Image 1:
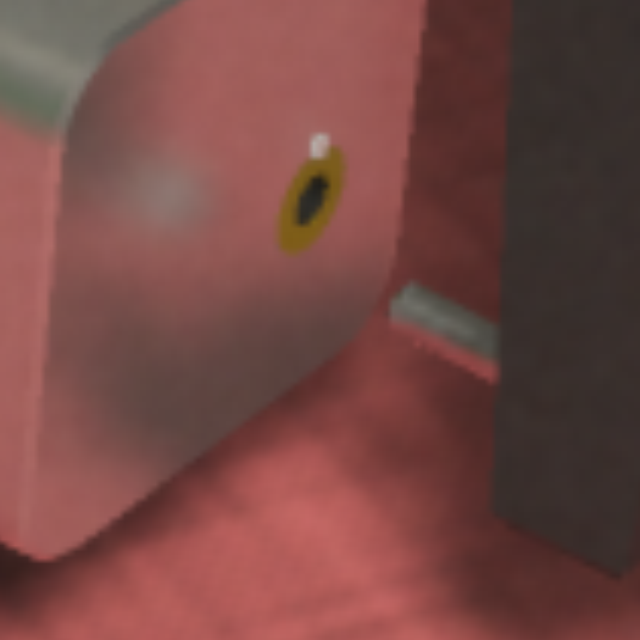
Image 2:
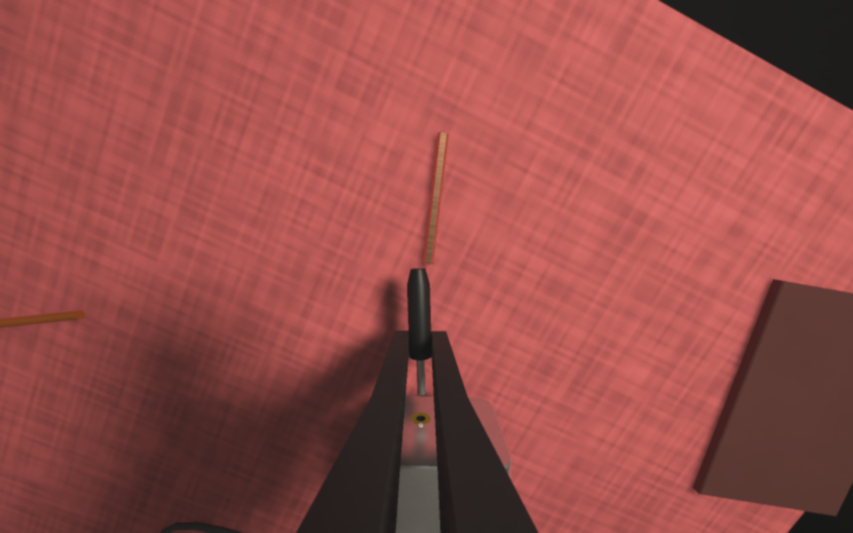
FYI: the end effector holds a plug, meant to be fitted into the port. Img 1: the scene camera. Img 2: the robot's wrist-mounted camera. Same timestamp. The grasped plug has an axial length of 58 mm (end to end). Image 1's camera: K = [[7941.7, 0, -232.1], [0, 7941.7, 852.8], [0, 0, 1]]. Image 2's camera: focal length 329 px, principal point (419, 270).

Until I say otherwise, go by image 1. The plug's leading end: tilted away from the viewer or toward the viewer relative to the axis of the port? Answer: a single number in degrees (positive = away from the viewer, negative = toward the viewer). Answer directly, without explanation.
-5
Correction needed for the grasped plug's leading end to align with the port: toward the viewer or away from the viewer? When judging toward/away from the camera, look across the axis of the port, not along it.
Toward
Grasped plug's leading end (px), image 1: (398, 302)
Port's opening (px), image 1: (311, 200)
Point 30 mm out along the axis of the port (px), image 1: (636, 353)
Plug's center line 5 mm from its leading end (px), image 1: (452, 331)
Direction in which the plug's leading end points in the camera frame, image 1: [-0.80, -0.46, 0.38]
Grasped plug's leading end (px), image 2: (421, 393)
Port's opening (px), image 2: (420, 418)
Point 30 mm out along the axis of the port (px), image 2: (421, 356)
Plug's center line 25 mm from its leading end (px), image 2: (420, 341)
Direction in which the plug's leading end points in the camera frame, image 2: [0.03, 0.99, 0.10]
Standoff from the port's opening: 9.0 mm
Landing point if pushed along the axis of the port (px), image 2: (421, 411)
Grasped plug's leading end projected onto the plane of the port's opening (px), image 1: (303, 257)
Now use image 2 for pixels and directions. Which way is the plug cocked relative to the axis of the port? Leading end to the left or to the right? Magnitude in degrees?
3 degrees right
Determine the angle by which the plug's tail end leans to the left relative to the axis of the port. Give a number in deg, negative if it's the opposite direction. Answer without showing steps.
3
